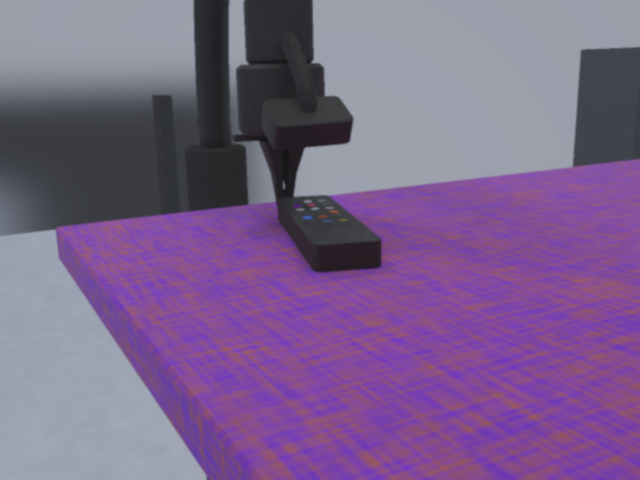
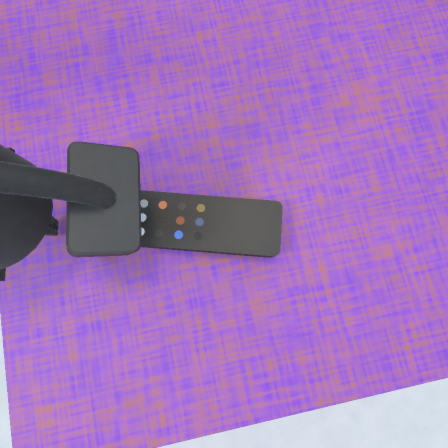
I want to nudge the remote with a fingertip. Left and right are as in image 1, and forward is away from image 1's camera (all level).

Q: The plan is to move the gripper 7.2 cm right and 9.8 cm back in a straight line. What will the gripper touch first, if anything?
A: The remote
